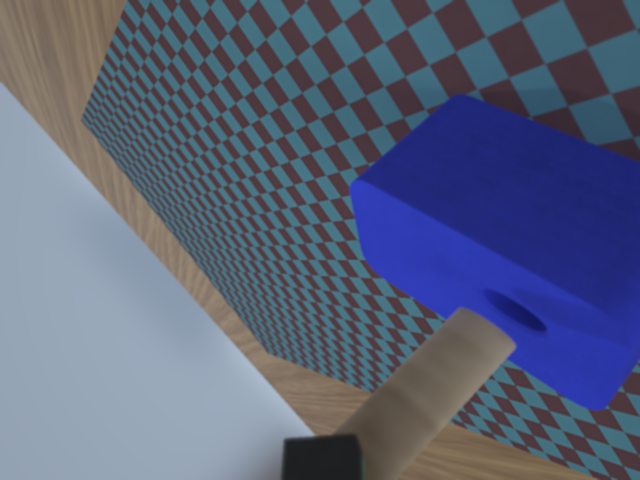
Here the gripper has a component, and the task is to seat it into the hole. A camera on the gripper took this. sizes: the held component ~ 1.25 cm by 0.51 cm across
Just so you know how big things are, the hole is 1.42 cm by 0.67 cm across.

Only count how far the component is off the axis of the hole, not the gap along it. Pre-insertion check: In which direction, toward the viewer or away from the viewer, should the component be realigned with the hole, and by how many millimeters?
Away from the viewer, 4.3 mm

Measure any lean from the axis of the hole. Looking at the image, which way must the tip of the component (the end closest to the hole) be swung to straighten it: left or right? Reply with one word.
left
